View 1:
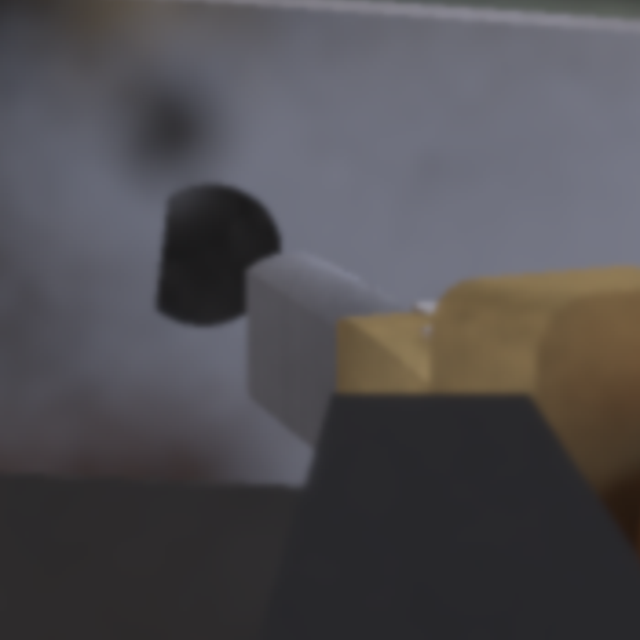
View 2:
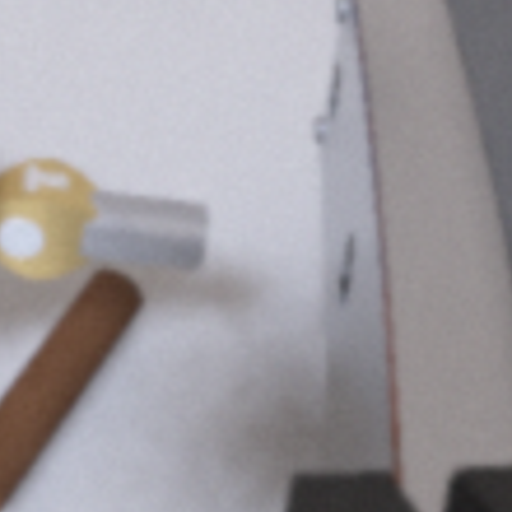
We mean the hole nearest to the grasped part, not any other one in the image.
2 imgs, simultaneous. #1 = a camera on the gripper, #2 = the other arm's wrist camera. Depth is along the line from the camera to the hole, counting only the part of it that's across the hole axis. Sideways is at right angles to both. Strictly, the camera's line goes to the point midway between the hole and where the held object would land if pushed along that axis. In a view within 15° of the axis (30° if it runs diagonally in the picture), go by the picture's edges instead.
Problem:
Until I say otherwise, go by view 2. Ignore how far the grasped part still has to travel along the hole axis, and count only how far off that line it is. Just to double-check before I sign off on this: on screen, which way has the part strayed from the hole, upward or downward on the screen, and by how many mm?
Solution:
Upward, 2.1 mm
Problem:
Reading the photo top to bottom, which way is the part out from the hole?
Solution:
Toward the top
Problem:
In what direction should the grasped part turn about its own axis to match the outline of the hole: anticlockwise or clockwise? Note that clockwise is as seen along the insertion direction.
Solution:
Clockwise
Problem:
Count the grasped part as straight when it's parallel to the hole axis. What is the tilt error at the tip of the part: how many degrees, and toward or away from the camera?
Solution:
10° away from the camera
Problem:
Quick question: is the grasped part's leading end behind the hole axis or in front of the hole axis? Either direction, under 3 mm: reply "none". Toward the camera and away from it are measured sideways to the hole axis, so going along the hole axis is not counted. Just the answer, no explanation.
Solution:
none
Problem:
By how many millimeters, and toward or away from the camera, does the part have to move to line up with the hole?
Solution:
2.3 mm away from the camera.
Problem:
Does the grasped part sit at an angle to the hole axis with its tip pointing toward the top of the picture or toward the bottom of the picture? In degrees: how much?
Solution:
0°
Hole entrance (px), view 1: (207, 255)
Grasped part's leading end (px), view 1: (287, 327)
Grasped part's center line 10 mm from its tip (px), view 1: (356, 375)
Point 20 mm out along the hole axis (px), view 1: (273, 369)
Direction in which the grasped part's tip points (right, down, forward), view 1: [-0.23, -0.10, 0.97]
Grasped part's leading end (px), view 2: (201, 237)
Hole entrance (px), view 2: (346, 269)
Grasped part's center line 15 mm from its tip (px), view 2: (94, 224)
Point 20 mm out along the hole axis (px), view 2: (206, 253)
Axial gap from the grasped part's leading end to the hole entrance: 21.0 mm
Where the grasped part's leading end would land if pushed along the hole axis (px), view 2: (350, 254)
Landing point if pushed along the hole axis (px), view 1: (216, 214)
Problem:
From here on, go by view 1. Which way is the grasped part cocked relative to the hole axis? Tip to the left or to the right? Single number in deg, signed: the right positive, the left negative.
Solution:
-10
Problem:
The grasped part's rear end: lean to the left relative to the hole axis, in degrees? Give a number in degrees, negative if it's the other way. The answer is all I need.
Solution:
-10
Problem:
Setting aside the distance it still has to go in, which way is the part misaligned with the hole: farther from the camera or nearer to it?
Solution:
Nearer
